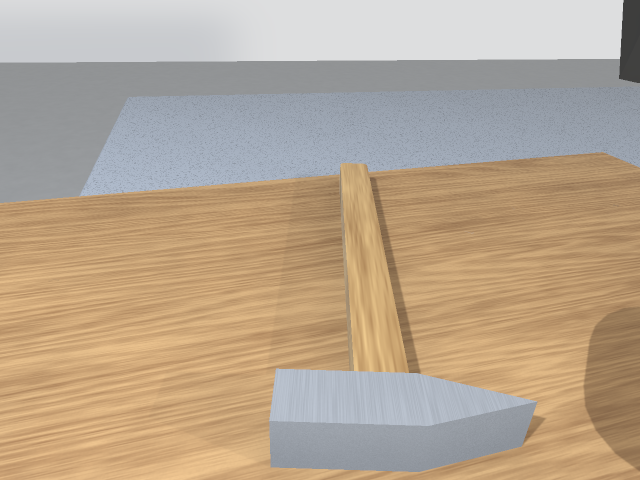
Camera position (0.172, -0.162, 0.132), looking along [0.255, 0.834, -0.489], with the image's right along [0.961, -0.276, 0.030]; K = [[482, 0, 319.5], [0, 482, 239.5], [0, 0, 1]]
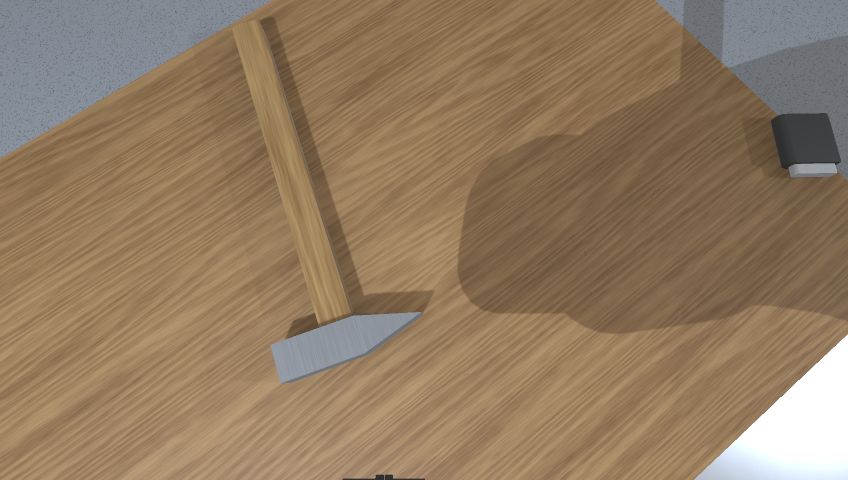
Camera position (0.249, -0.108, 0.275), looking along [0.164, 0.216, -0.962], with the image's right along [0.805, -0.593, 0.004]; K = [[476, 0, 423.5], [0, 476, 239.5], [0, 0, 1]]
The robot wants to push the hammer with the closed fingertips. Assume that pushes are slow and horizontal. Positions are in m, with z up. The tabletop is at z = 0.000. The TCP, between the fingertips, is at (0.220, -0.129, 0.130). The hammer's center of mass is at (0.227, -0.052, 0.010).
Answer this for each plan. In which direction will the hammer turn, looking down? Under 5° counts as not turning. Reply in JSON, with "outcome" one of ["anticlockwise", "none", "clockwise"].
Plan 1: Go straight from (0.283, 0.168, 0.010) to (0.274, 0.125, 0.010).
{"outcome": "none"}
